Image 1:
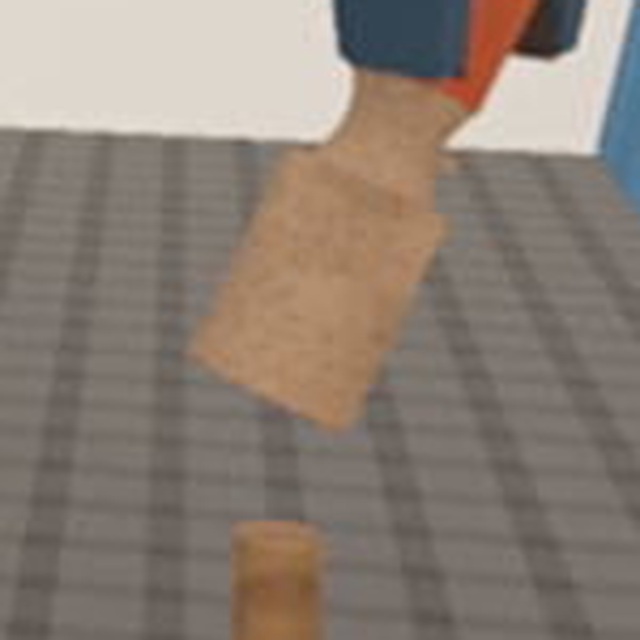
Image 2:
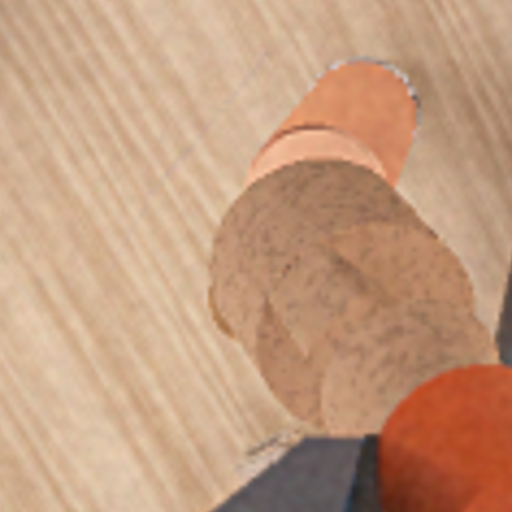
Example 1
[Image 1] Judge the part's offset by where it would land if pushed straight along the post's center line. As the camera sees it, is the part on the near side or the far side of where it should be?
the far side
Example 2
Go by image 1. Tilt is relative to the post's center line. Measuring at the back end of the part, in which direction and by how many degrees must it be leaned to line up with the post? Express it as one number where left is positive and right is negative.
+23°
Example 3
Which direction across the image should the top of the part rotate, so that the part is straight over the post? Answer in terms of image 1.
Left
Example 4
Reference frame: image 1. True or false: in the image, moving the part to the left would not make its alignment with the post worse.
False
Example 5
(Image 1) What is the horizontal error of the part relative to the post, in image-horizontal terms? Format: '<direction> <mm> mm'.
left 2 mm
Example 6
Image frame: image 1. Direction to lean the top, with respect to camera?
Toward the camera.
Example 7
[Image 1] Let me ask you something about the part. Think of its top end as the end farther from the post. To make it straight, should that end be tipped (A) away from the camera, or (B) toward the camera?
B
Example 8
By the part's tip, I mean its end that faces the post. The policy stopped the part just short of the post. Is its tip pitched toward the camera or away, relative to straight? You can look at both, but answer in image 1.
Its tip is pitched toward the camera.
